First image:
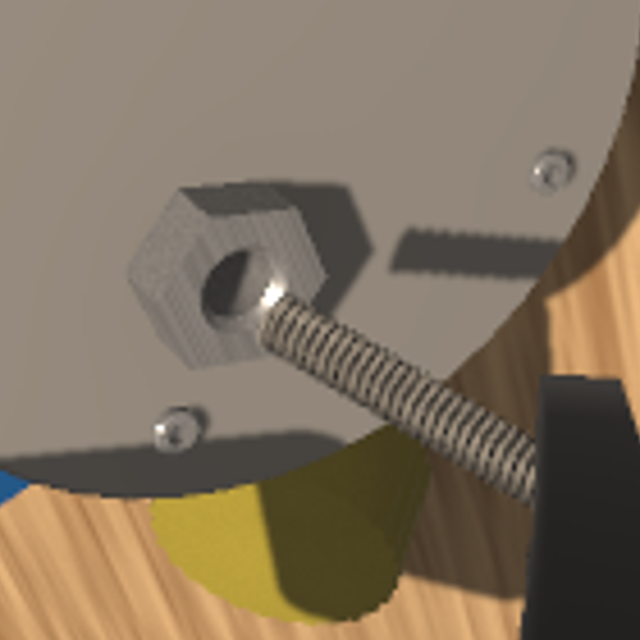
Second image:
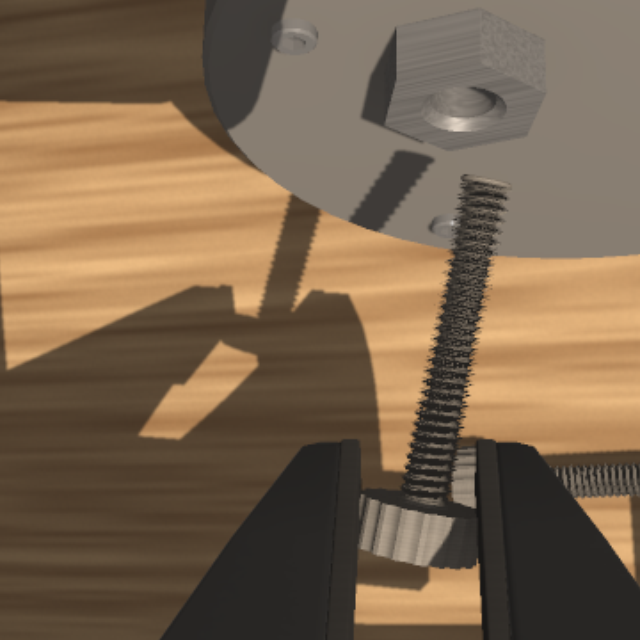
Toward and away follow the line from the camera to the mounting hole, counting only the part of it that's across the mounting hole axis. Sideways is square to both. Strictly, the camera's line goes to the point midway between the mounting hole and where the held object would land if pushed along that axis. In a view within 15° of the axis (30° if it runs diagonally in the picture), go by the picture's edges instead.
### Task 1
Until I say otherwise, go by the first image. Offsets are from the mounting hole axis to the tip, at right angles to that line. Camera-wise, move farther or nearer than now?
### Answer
Farther

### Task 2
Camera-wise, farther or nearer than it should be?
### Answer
Nearer

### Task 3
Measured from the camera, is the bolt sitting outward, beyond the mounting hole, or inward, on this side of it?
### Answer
Inward

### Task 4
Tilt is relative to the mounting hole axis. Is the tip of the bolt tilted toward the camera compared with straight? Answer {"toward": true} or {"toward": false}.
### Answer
{"toward": true}

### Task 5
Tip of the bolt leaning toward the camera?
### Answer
Yes
